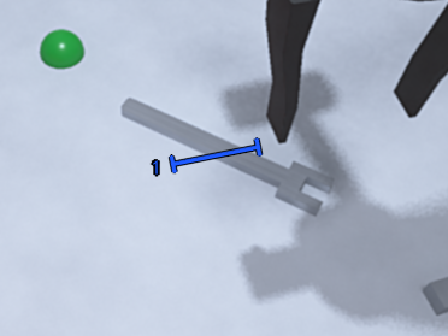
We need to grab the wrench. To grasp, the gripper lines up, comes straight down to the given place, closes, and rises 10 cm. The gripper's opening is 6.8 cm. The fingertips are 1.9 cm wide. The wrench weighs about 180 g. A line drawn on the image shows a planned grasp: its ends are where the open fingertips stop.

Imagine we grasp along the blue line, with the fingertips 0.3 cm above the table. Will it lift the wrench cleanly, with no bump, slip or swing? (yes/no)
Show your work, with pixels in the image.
Open fingertips: (173, 164) and (258, 147)
Way in: clear.
The fingers overlap it by 0.5 cm from their tips.
Width at the pads: 3.6 cm
Once gripped, the pads press on it head-on.
Weight: about 180 g
Center of mass: (229, 153), 0.3 cm horizontally from the middle of where it's gripped
The pads can hold that.
Answer: yes
